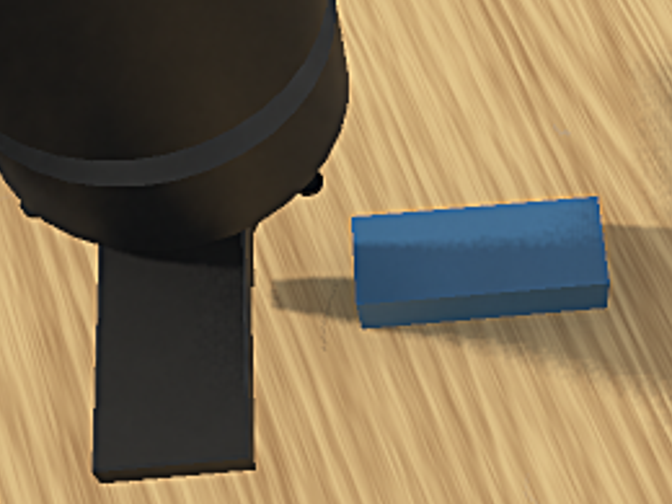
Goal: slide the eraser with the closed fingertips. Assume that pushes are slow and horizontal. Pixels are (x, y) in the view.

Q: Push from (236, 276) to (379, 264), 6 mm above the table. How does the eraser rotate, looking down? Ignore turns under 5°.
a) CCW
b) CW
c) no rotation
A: c
